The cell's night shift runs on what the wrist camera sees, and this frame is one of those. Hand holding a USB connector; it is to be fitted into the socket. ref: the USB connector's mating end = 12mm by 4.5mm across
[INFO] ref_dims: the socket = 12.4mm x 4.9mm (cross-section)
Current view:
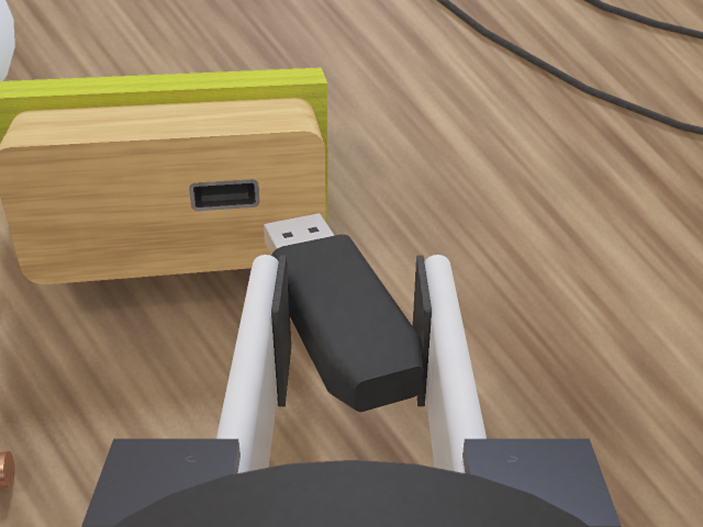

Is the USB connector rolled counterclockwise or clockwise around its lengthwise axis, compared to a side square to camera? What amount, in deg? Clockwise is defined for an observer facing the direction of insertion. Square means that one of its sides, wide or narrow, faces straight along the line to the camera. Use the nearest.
Clockwise, 24°
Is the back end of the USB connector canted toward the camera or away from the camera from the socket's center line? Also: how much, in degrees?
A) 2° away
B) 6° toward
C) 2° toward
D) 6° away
A
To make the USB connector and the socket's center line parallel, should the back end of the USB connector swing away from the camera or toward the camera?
Toward
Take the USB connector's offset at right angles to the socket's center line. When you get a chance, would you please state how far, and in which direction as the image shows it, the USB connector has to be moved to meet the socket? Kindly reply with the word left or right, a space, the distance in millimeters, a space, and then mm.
left 12.8 mm
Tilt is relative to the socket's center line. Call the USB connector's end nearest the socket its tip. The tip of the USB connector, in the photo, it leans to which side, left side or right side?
left
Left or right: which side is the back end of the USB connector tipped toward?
Right
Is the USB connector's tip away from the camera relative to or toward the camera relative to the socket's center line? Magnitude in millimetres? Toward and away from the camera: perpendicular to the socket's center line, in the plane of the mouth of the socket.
Away, 5.0 mm
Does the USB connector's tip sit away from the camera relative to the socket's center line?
Yes
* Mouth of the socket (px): (224, 195)
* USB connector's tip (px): (292, 227)
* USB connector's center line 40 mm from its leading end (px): (367, 352)
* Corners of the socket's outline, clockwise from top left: (192, 186), (254, 182), (255, 203), (195, 207)
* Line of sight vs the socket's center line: 28°
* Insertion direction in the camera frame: [-0.16, -0.55, 0.82]
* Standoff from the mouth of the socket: 7.5 mm
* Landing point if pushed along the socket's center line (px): (288, 209)
